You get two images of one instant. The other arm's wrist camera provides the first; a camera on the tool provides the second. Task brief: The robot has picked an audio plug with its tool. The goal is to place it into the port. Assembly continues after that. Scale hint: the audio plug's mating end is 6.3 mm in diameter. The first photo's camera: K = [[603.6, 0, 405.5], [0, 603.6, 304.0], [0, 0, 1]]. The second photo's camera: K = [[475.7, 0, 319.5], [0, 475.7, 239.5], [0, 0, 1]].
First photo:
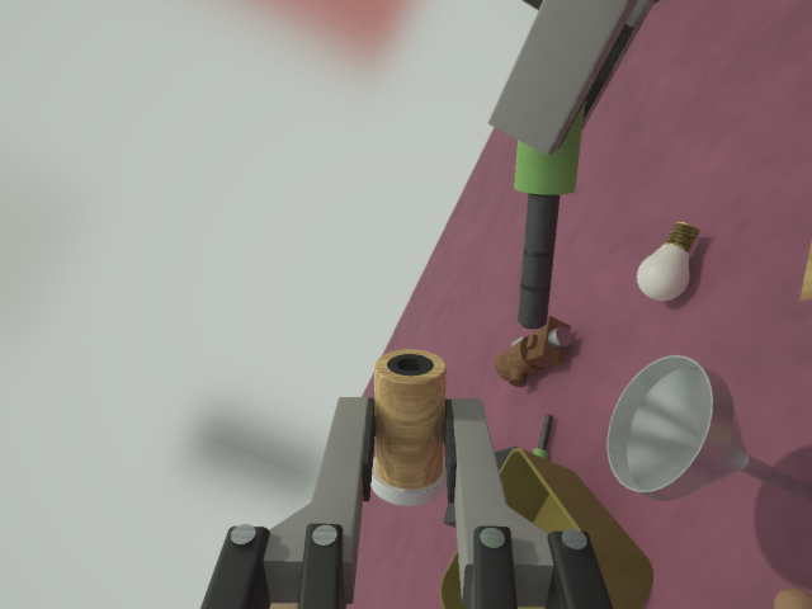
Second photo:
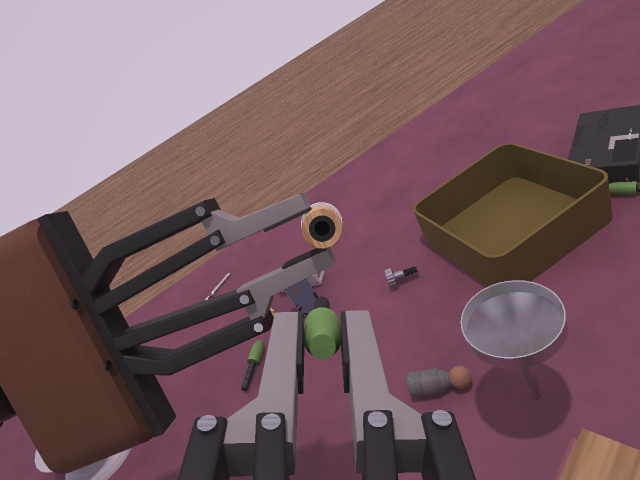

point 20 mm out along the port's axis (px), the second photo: [322, 232]
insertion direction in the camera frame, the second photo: [0.00, -0.11, 0.99]
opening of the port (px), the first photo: [410, 364]
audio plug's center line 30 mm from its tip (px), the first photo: [544, 188]
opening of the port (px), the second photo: [322, 228]
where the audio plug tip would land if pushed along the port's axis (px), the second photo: [321, 294]
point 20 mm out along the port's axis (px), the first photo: [411, 289]

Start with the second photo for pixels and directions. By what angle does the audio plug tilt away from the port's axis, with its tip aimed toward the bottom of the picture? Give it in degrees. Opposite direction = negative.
0
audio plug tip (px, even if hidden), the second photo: [321, 303]
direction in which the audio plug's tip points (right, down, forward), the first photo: [-0.01, 0.93, 0.37]
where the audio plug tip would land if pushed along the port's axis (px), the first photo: [525, 392]

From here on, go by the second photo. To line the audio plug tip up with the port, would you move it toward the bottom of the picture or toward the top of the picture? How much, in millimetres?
up, 29.5 mm

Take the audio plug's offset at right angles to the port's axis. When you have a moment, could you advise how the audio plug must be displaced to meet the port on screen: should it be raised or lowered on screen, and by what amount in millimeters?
Raised, 29.5 mm
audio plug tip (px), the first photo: [531, 325]
